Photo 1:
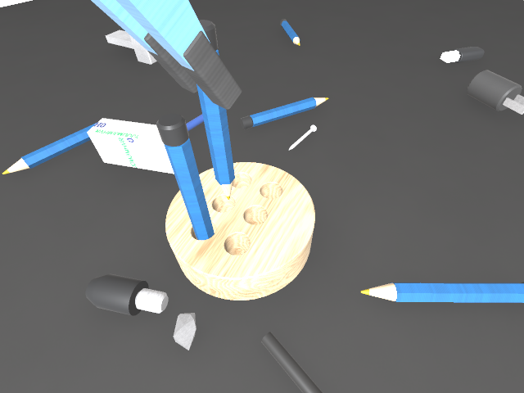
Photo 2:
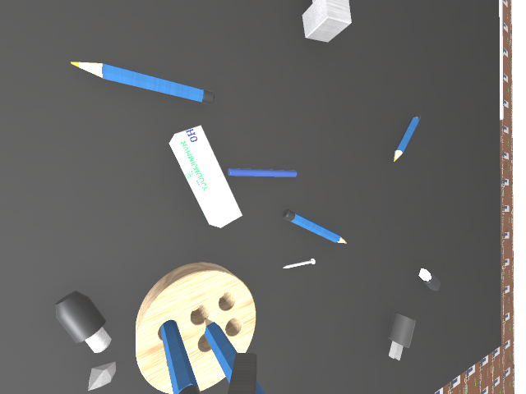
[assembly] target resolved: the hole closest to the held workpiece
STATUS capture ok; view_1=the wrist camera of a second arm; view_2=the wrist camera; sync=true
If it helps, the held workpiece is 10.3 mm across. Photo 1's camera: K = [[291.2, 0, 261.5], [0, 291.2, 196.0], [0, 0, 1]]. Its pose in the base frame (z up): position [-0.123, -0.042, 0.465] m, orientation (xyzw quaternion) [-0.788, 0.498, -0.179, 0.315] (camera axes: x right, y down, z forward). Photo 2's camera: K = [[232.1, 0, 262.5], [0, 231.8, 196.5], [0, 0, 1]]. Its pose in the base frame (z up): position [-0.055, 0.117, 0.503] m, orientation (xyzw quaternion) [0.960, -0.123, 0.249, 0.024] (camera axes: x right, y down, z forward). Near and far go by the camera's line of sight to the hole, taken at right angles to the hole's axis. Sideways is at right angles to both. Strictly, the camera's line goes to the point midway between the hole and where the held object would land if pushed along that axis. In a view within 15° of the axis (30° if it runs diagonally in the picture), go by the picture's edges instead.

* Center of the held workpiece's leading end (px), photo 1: (228, 199)
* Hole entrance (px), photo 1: (223, 202)
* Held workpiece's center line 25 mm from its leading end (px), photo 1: (223, 166)
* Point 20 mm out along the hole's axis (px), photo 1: (218, 177)
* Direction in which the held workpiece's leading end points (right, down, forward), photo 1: [0.03, 0.67, 0.74]
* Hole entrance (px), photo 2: (200, 315)
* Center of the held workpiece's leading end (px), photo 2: (205, 318)
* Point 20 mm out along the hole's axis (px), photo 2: (208, 328)
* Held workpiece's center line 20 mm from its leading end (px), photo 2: (213, 333)
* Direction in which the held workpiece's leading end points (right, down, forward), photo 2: [-0.49, 0.01, 0.87]
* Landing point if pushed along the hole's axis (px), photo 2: (204, 317)
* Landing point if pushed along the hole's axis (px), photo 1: (229, 201)
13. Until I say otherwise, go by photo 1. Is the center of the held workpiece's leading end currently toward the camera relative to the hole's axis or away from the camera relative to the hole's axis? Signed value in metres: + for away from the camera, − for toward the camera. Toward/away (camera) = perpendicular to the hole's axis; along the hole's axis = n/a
0.0000
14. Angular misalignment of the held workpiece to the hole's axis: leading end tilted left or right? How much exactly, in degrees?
0°
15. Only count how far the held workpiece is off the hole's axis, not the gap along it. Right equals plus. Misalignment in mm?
3.3 mm
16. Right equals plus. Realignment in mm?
-3.3 mm
